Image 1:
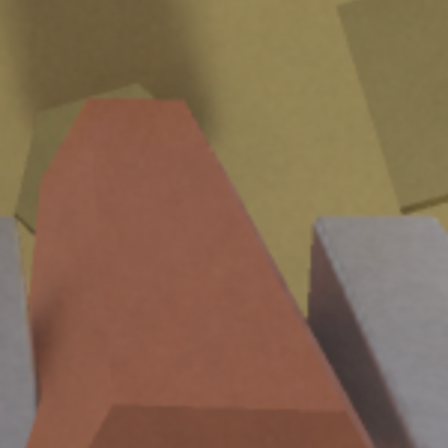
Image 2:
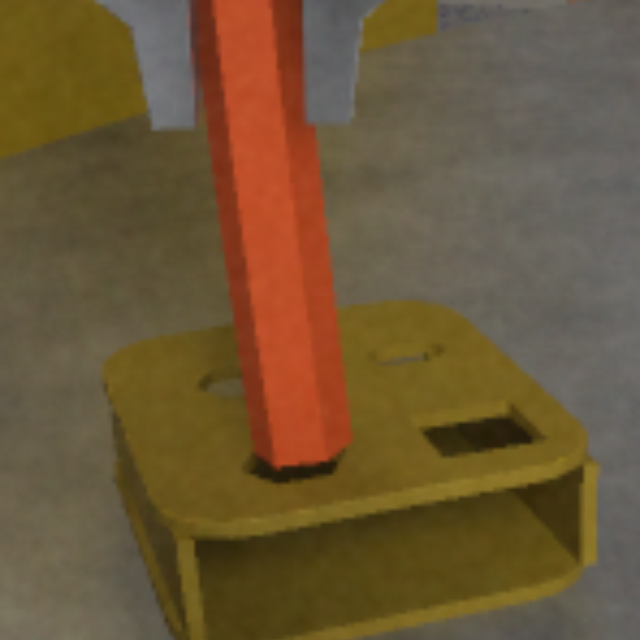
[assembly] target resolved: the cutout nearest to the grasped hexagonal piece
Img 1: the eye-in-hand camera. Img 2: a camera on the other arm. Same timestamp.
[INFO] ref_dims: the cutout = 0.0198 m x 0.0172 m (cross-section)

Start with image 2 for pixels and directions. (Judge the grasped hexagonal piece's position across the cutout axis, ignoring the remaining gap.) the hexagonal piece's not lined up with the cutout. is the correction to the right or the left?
to the left
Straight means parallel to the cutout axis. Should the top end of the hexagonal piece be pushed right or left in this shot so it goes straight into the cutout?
Right.
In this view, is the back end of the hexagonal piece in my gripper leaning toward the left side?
Yes
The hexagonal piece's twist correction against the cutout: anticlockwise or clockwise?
The twist correction is anticlockwise.
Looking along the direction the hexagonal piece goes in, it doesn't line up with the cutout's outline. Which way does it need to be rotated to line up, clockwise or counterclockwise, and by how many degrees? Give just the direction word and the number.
counterclockwise 17
